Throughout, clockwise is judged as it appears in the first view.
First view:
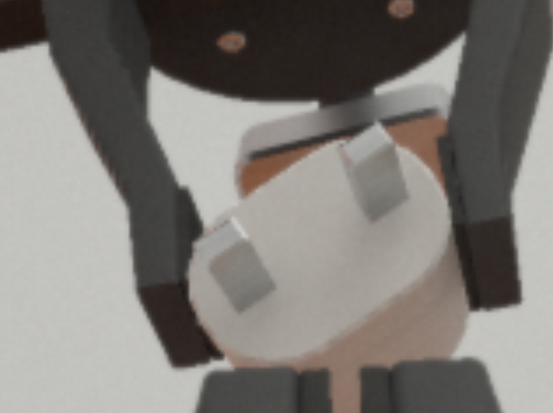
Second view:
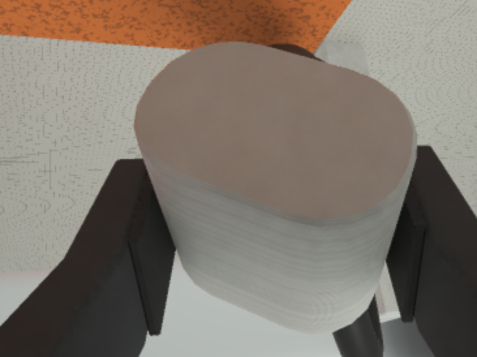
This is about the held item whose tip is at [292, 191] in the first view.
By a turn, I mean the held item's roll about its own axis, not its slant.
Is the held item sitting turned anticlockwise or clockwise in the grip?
anticlockwise
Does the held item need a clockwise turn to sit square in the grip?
yes
